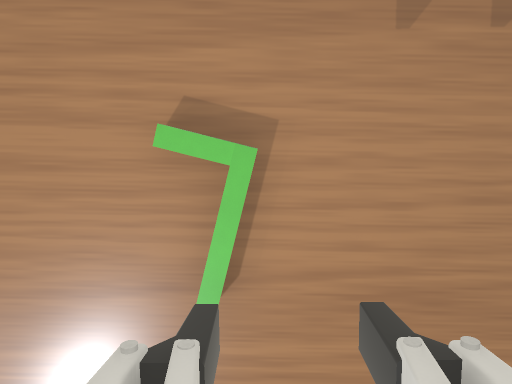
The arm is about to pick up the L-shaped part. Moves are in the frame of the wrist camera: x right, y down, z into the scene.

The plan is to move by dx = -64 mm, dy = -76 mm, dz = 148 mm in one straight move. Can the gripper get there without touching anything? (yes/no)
no

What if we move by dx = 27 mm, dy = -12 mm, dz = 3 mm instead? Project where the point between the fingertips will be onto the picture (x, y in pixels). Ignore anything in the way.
[363, 291]
